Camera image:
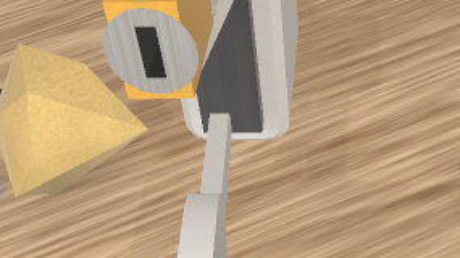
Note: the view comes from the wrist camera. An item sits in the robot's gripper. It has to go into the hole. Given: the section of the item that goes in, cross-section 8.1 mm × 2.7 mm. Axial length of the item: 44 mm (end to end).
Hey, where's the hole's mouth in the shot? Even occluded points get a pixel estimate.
[150, 53]
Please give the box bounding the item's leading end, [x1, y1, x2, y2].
[212, 117, 231, 131]
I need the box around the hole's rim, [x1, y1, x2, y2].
[134, 26, 166, 78]
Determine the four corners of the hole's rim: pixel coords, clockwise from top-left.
[134, 26], [155, 26], [166, 78], [146, 78]
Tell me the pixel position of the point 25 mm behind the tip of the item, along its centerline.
[209, 245]
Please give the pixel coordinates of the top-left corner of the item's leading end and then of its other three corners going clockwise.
[212, 117], [230, 117], [231, 131], [213, 130]
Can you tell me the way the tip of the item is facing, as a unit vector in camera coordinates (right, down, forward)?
[-0.02, -0.76, 0.65]
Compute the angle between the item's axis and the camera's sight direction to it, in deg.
37°
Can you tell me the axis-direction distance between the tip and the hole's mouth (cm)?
0.7 cm
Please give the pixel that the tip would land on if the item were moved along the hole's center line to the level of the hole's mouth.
[227, 97]
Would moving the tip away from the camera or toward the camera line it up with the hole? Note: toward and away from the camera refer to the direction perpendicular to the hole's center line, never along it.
Toward
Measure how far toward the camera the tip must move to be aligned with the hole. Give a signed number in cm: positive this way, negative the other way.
+0.3
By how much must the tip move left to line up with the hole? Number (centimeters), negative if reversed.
+1.3
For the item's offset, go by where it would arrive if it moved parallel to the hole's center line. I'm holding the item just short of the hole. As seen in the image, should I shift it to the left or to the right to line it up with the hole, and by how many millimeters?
To the left, 13 mm
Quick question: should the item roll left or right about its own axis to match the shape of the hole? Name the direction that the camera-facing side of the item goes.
Left
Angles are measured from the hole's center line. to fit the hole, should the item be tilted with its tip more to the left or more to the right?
right
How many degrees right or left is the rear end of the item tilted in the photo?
3° right.
